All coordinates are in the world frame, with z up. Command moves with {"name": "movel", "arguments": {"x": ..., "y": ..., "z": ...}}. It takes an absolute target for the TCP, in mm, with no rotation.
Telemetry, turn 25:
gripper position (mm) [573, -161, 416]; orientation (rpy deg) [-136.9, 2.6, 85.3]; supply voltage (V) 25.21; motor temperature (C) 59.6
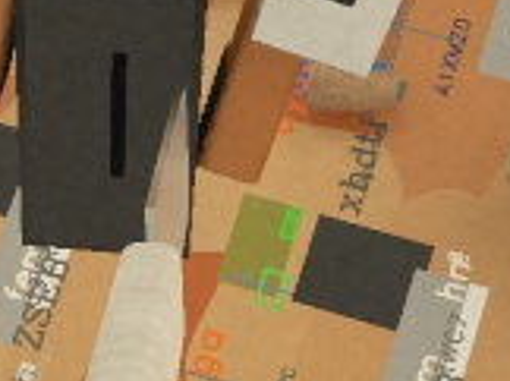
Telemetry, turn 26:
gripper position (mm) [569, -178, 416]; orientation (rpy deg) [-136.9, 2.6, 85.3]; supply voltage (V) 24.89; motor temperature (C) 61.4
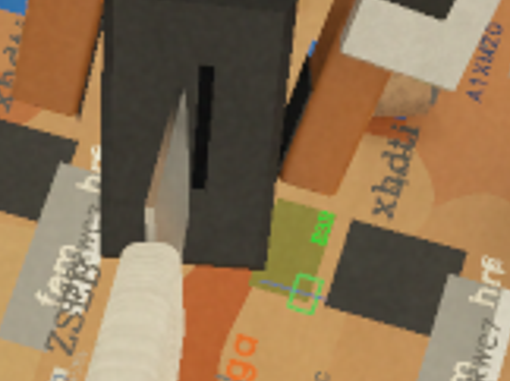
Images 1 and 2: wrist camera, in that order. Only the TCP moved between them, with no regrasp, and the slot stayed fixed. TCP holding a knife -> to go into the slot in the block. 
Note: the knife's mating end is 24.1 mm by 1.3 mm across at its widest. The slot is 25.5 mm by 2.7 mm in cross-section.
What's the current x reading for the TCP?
569 mm
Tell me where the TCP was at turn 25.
[573, -161, 416]
